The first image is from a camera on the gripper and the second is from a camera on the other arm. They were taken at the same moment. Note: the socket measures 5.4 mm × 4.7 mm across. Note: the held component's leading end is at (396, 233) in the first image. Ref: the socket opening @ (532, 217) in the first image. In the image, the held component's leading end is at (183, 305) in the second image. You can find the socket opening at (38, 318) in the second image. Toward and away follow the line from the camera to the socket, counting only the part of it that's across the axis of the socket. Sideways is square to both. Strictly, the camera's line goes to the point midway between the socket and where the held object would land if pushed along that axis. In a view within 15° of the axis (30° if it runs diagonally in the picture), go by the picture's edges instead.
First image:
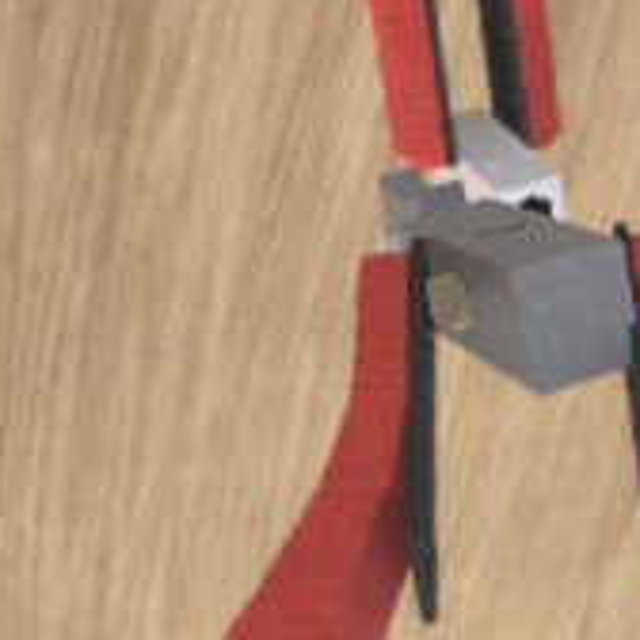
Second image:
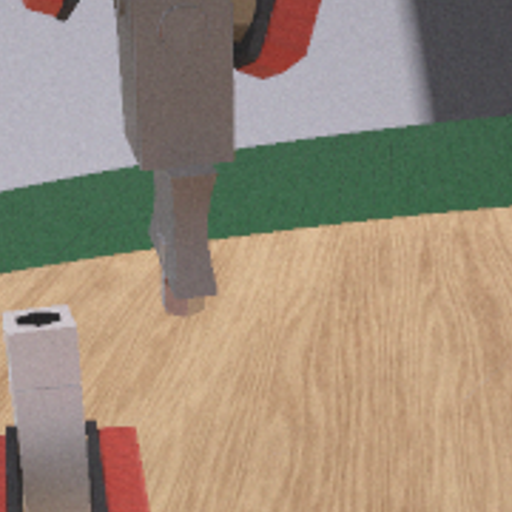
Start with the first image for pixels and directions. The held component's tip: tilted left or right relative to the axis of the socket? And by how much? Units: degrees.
left, 10 degrees
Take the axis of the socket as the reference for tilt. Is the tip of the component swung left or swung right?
It's swung left.
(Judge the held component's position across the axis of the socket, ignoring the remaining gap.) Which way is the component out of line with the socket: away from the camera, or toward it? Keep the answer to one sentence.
It is out of line toward the camera.
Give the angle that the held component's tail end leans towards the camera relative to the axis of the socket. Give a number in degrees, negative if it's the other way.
12
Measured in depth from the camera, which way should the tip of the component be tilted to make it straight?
Toward the camera
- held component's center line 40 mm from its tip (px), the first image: (549, 303)
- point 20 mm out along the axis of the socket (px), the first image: (612, 297)
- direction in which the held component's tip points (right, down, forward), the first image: [-0.40, -0.23, 0.89]
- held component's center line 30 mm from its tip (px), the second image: (173, 35)
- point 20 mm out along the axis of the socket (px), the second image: (21, 136)
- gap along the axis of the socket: 1 mm
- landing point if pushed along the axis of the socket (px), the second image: (183, 312)
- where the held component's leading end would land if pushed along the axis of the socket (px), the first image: (394, 230)
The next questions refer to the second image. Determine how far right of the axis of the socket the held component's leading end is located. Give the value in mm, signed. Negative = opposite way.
16
